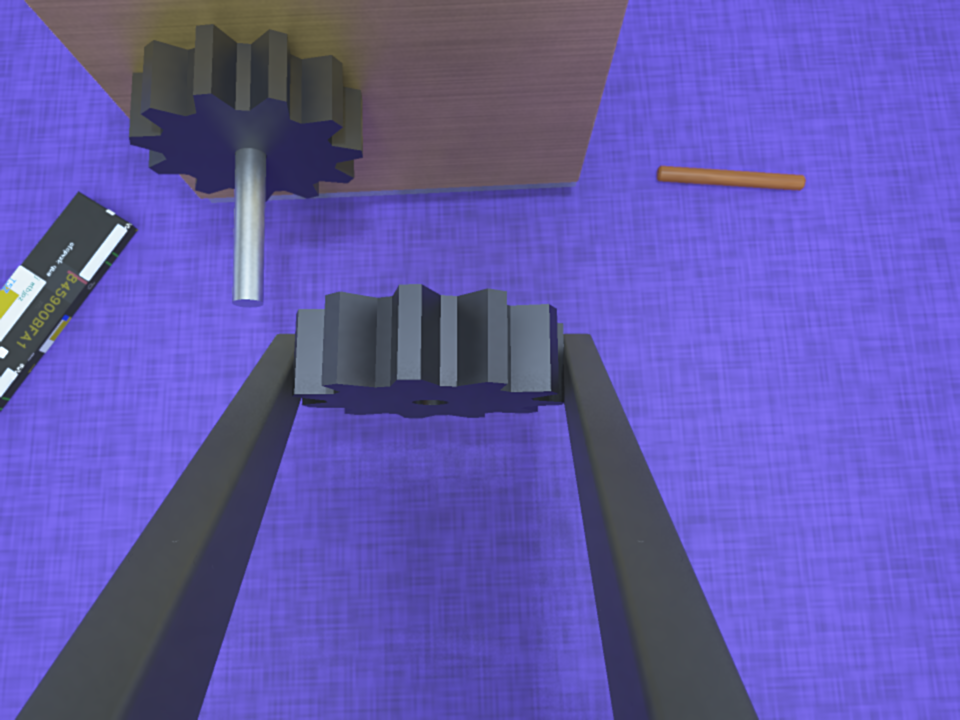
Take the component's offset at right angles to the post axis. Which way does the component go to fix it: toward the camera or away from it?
Away from the camera, 25.0 mm.
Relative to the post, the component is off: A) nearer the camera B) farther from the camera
A
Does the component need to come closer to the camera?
No.
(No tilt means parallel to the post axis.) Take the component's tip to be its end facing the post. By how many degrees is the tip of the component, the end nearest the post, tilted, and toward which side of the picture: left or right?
2° to the right
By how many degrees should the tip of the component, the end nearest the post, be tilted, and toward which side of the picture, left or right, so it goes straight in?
2° to the left
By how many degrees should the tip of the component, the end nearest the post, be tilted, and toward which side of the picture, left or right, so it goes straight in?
2° to the left
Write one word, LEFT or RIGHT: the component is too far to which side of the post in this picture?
RIGHT
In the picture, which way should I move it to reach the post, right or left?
left
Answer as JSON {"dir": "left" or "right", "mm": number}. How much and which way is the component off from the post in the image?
{"dir": "right", "mm": 36.2}
